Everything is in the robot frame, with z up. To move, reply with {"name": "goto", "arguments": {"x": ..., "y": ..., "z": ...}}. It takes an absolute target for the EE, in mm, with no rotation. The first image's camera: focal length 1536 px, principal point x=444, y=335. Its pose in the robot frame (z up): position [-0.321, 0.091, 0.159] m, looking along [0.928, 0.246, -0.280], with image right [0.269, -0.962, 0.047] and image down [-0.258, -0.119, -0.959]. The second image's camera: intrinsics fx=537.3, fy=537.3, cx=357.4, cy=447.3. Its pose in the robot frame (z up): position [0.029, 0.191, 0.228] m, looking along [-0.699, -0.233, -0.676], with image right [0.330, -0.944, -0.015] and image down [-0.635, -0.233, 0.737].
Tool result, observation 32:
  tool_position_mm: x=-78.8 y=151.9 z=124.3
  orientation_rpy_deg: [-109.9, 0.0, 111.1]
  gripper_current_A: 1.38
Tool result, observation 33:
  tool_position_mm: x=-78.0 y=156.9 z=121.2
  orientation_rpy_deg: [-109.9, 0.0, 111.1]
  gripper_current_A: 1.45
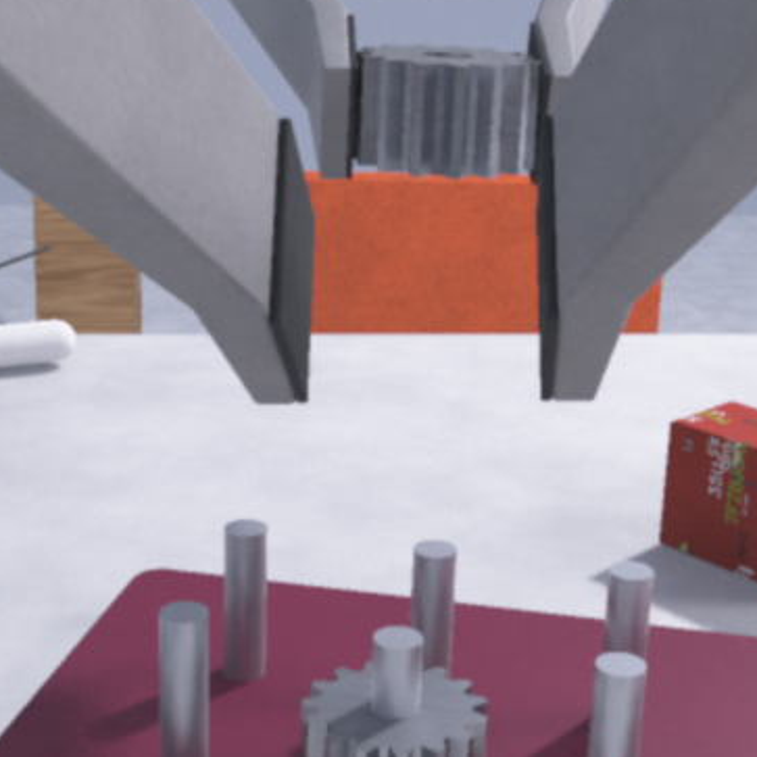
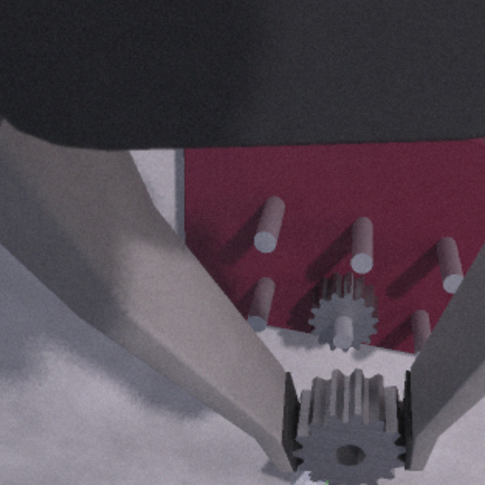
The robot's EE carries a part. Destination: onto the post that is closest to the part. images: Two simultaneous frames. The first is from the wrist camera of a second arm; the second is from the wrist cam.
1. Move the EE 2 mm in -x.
{"name": "goto", "arguments": {"x": -80.0, "y": 156.9, "z": 121.2}}
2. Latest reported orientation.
[-109.9, 0.0, 111.1]
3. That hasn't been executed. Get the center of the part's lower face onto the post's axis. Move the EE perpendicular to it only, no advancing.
{"name": "goto", "arguments": {"x": -71.9, "y": 156.5, "z": 121.2}}
